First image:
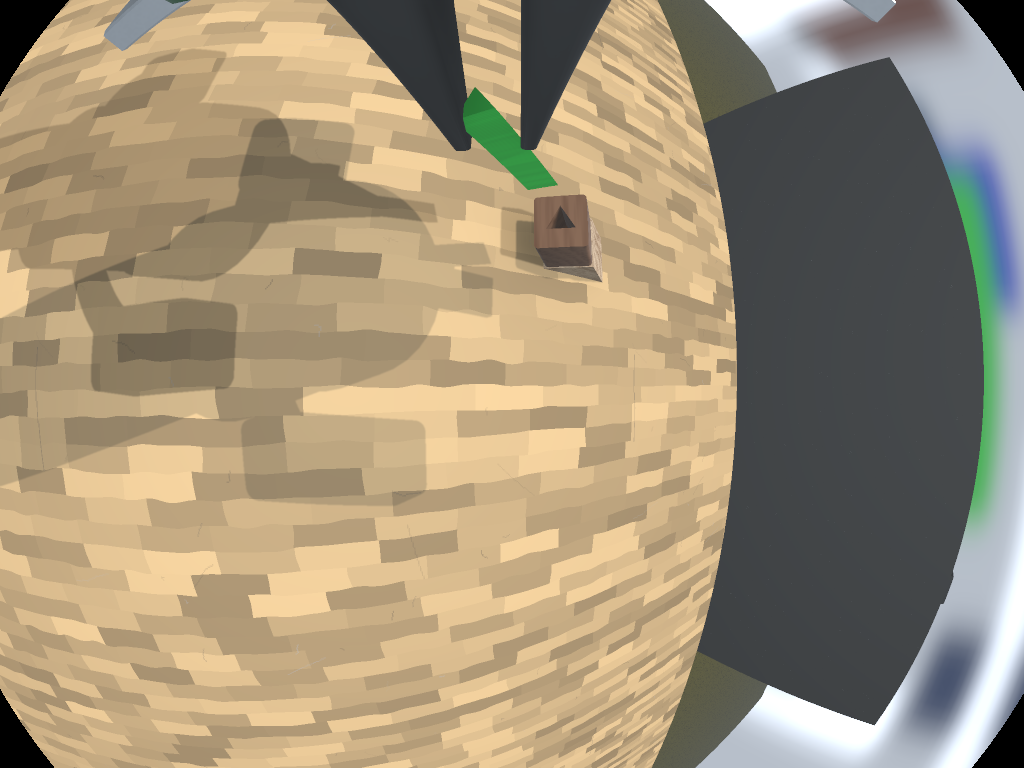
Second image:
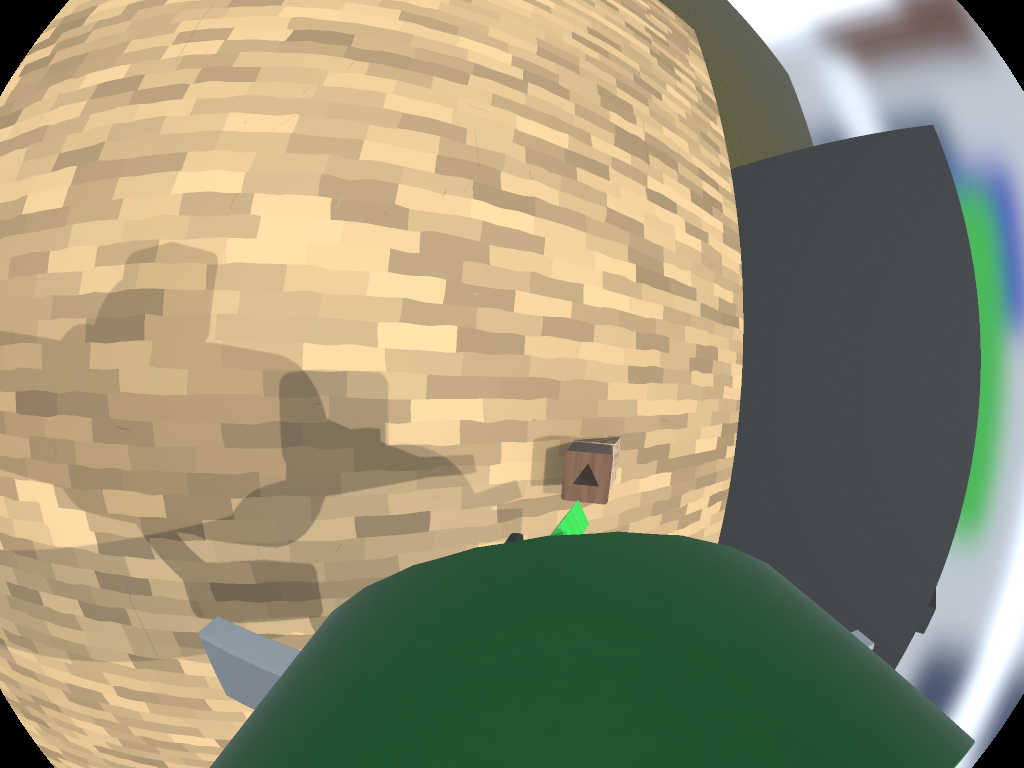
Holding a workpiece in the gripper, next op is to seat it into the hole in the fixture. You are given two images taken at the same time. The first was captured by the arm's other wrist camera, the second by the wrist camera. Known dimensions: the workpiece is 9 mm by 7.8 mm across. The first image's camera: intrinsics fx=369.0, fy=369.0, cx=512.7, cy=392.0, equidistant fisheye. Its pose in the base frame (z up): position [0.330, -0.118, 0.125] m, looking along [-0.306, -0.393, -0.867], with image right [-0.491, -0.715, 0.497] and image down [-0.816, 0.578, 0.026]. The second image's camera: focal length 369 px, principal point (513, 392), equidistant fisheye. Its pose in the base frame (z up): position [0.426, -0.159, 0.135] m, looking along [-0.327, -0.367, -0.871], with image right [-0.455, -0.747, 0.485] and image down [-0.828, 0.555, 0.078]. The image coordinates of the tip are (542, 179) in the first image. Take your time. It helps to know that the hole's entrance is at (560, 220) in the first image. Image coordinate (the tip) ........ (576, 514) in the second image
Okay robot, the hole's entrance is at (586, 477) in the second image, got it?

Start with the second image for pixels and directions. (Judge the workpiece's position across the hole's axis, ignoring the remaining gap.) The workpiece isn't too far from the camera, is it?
Yes, it is.

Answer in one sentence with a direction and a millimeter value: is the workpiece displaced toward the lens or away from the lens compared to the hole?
It is displaced 3.0 mm away from the lens.

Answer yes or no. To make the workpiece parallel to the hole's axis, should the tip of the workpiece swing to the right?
No

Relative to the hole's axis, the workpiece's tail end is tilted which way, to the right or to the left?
Left

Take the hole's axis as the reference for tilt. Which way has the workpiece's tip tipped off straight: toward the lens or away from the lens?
Toward the lens, by 6°.

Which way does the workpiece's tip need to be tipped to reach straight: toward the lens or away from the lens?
Away from the lens, by 6°.
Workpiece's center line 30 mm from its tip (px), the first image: (494, 125)
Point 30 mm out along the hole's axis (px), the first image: (546, 179)
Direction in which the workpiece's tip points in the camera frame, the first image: [0.41, -0.09, 0.91]
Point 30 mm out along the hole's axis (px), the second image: (579, 501)
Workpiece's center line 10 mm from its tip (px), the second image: (567, 527)
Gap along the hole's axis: 34.7 mm
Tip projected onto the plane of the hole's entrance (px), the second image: (585, 484)
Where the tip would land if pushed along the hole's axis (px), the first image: (560, 227)
